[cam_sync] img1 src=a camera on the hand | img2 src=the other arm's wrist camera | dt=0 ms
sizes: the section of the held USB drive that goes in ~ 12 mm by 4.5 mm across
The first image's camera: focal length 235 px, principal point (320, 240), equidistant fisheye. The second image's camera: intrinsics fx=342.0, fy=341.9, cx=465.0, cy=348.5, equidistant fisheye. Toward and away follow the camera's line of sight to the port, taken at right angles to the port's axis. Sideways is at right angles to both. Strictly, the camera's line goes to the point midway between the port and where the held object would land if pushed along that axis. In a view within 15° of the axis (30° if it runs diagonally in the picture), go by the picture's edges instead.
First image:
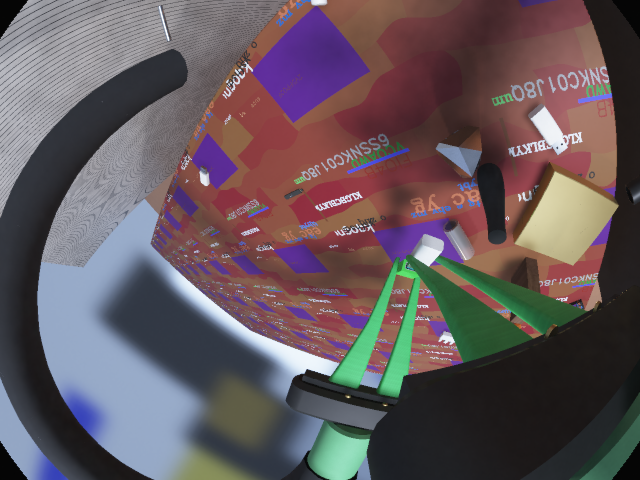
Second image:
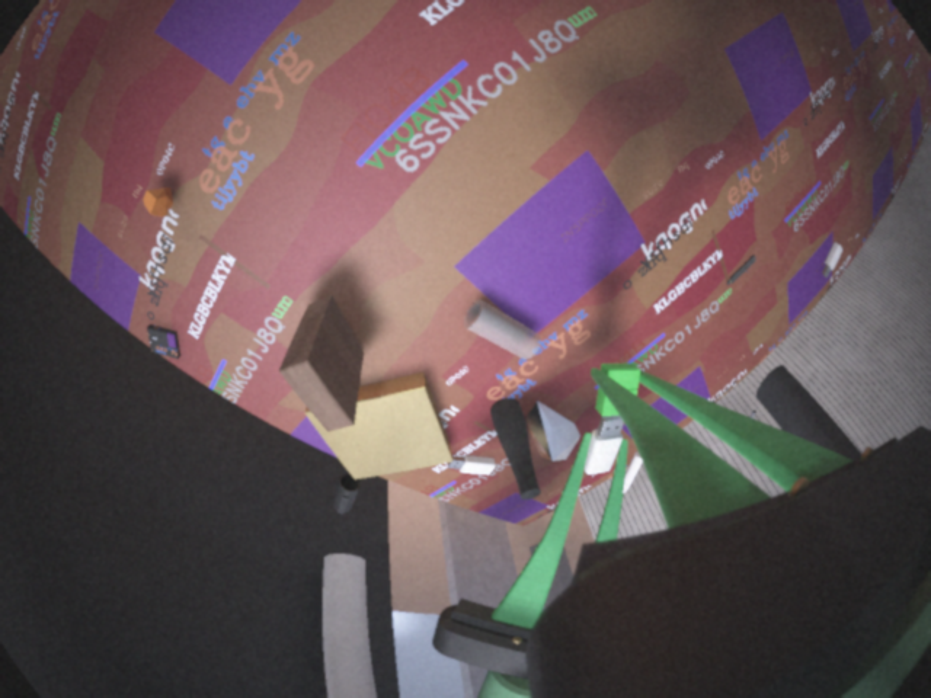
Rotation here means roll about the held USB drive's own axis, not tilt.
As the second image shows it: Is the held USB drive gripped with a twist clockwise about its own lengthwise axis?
no

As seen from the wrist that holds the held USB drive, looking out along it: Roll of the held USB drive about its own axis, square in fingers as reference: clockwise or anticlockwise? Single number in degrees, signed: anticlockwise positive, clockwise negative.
-24

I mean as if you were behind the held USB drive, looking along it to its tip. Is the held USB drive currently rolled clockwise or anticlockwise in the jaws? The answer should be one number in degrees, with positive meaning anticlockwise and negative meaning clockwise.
-24

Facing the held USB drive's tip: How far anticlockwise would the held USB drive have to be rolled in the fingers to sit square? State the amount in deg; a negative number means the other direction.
-24
